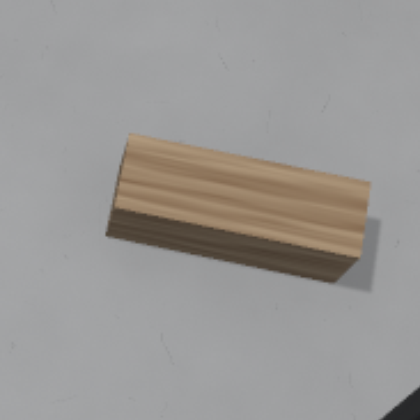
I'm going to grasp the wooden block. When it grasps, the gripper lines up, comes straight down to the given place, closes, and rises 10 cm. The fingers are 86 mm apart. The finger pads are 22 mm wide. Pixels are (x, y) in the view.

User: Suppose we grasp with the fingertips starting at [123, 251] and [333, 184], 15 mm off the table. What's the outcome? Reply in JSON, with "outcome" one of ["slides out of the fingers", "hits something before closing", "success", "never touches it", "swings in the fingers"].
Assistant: {"outcome": "hits something before closing"}
